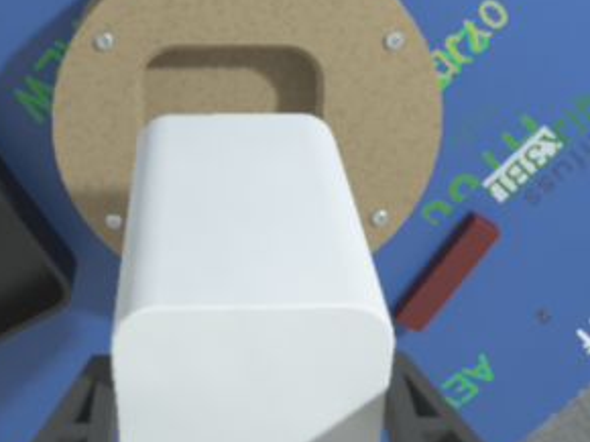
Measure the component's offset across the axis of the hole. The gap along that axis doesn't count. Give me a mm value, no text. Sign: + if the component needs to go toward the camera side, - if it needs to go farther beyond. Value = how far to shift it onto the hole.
-1.2
